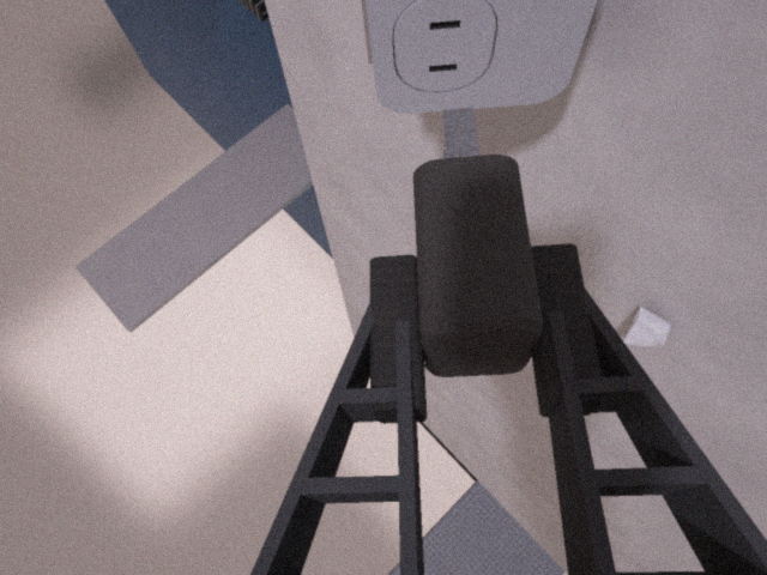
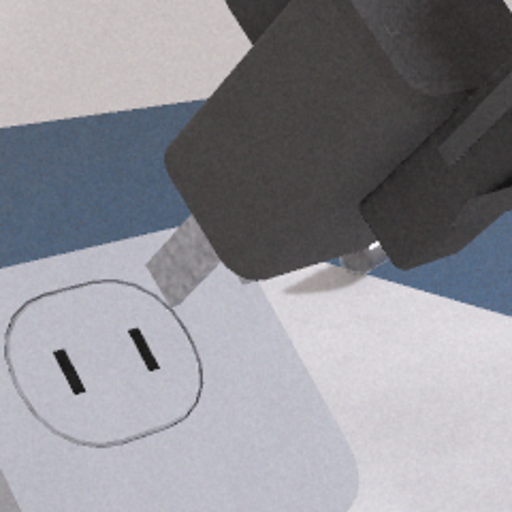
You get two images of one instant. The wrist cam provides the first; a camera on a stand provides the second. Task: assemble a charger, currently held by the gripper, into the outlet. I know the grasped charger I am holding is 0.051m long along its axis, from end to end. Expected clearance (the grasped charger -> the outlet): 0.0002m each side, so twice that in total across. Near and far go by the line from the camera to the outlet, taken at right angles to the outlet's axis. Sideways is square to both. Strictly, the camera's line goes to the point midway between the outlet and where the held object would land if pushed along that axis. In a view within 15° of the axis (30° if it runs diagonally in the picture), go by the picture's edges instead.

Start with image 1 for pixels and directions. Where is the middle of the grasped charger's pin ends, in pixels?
(457, 131)
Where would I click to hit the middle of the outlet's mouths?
(444, 47)
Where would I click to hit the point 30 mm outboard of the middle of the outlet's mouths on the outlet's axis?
(455, 154)
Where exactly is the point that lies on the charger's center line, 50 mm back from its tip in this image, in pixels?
(478, 351)
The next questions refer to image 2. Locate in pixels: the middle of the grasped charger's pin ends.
(197, 275)
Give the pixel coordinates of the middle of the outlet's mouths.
(107, 360)
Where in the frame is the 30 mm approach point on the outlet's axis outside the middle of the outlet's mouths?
(210, 248)
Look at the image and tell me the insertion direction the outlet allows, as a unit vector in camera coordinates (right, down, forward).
[-0.52, 0.51, 0.69]
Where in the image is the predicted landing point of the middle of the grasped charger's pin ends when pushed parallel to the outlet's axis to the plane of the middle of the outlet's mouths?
(114, 365)
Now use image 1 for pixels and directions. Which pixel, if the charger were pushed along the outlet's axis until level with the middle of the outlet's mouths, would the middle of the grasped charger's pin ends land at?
(448, 45)
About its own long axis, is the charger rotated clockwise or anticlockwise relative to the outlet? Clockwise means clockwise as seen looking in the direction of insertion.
anticlockwise
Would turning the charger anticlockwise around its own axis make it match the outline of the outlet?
no
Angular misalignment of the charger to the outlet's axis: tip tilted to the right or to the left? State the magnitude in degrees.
right, 1°
